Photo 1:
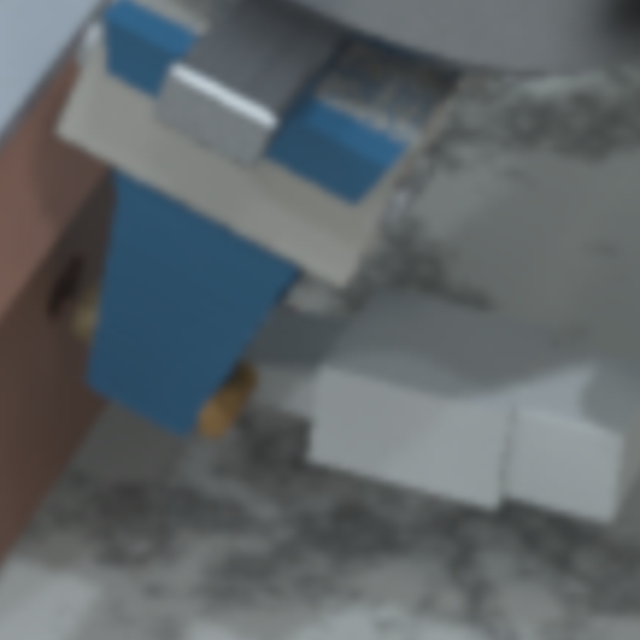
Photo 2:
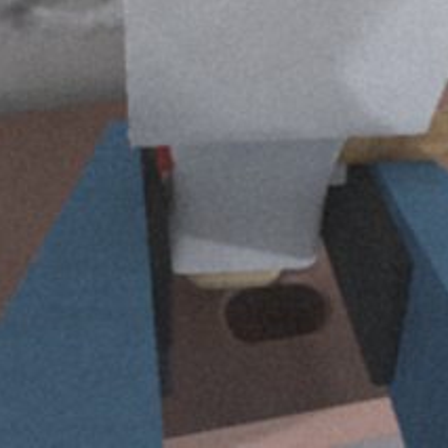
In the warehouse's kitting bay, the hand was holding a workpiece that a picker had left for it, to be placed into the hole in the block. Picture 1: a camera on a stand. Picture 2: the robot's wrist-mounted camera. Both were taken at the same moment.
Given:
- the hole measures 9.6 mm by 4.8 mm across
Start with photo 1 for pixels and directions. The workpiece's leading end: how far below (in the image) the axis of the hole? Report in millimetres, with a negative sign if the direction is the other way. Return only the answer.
1.2

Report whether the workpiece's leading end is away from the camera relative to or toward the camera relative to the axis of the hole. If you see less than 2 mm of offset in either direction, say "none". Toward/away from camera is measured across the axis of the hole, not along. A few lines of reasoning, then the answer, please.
Photo 1: tip at (89, 307), hole at (65, 289)
Photo 2: tip at (231, 264), hole at (275, 309)
Let g be the gap along the axis, d the offset away from photo 1's camera, and s the offset downward in photo 1
s ≈ 1.2 mm
In photo 1 it looks 2.9 mm out along the axis: 0.96 g + 0.29 d = 2.9
In photo 2 it looks -4.9 mm across the axis (right is positive): -0.99 d + 0.1 s = -4.9
Solving: g = 1.5 mm, d = 5.1 mm
So: away

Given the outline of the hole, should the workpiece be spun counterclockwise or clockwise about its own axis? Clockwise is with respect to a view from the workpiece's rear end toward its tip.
counterclockwise

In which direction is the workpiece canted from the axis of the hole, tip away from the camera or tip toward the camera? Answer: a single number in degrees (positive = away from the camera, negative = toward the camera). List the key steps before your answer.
If it were straight, the workpiece would be seen about 73° from end-on
It's seen about 73° from end-on
Its rear end leans 73 - 73 = 0°
So: 0
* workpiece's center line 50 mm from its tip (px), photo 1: (538, 421)
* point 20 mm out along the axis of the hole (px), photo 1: (242, 333)
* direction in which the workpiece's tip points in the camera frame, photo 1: [-0.90, -0.27, 0.34]
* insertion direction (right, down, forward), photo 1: [-0.90, -0.27, 0.34]
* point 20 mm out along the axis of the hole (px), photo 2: (306, 194)
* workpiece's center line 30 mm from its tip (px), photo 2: (264, 59)
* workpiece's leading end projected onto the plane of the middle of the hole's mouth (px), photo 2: (230, 271)
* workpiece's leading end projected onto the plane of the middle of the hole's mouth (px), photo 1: (76, 303)
